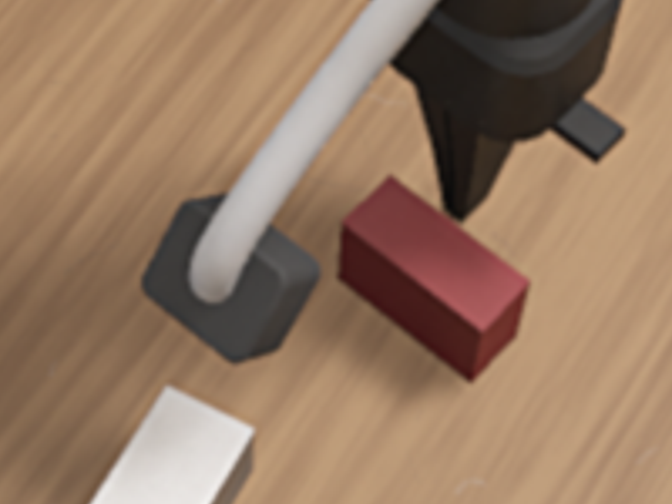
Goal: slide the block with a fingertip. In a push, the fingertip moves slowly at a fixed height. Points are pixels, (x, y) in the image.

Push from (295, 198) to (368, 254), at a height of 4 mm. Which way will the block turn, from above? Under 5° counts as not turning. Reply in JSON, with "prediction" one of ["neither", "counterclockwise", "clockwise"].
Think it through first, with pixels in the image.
In the image, it goes mostly right.
The center of mass is at (430, 279). Projected to the push's height, it's at (427, 301).
The push's line passes through the center of mass.
Pushing right, through the center of mass, slides it with almost no turn.
Answer: {"prediction": "neither"}
